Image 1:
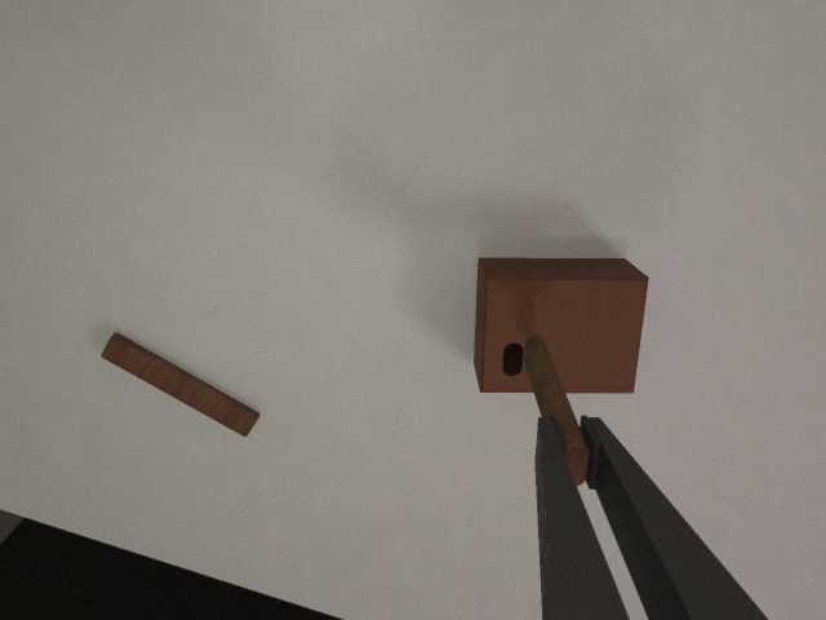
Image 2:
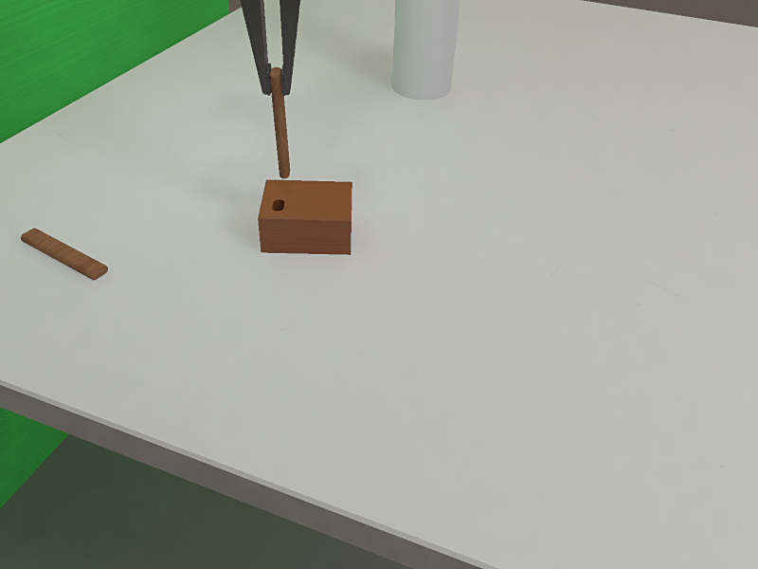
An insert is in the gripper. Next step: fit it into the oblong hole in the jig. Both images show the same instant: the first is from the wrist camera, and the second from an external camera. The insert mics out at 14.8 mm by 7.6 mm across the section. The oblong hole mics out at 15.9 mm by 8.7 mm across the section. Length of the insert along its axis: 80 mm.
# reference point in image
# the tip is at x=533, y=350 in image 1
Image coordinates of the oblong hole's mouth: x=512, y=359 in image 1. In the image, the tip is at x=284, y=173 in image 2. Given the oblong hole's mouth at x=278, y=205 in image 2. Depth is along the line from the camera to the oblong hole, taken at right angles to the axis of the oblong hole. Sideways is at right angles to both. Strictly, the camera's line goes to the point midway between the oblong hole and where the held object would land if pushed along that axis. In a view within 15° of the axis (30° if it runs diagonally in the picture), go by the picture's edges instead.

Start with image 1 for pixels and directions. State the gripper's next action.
Swing the insert's rear end 2 degrees right, pivoting on its tip. Move the insert 0.009 m left and 0.010 m farther from the camera. Then push it straight in.
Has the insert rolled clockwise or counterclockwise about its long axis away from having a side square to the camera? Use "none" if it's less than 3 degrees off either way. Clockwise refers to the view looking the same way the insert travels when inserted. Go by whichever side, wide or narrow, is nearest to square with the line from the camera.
clockwise
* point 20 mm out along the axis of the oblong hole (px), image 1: x=520, y=379
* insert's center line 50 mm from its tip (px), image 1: x=556, y=413
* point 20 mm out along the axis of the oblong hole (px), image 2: x=276, y=182
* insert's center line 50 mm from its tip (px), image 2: x=279, y=112
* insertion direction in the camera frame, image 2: [-0.04, 0.76, 0.65]
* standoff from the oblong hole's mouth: 0.020 m
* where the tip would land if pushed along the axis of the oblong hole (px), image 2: x=286, y=196
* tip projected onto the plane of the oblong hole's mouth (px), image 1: x=525, y=332
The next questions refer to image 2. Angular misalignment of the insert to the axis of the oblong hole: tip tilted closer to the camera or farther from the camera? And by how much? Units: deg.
farther, 2 degrees
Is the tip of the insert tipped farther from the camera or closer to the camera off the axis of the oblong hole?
farther
